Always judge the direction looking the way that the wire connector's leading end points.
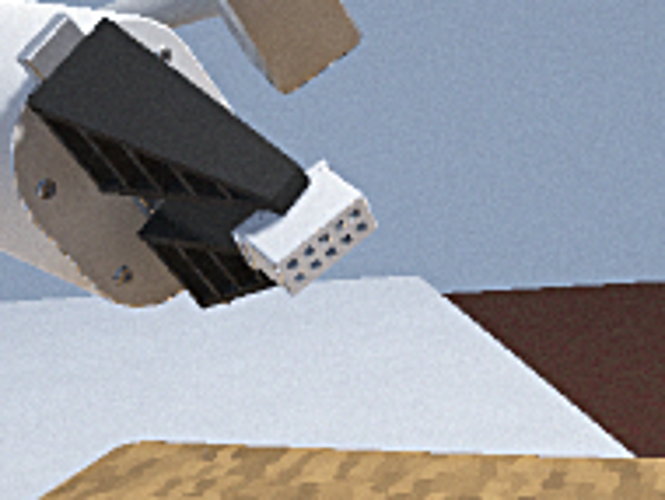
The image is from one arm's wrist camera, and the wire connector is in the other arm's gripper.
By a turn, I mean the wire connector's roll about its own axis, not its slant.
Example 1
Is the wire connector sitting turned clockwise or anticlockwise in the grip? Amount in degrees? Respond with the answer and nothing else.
Anticlockwise, 5 degrees
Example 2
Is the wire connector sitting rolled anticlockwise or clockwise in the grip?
Anticlockwise
